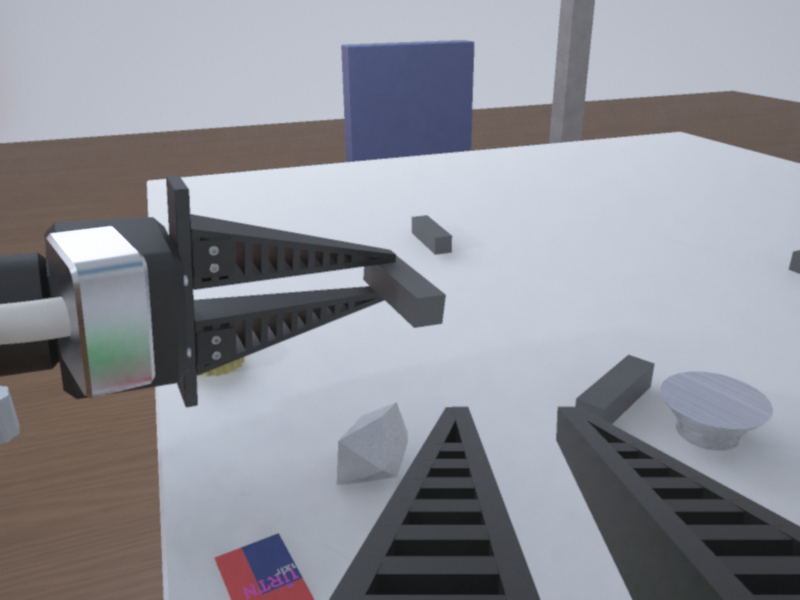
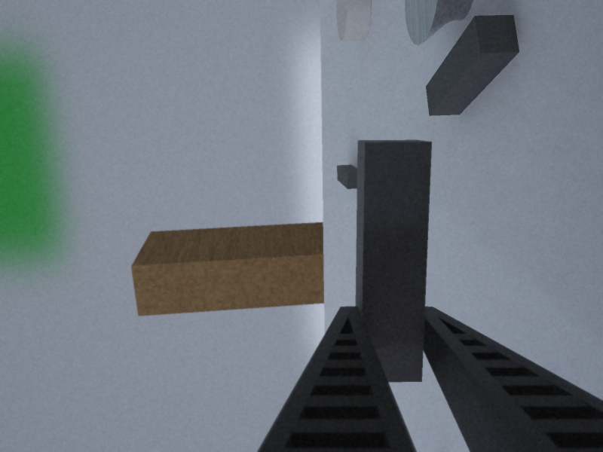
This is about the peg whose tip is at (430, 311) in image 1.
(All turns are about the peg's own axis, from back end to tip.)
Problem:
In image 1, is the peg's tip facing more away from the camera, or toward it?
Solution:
toward
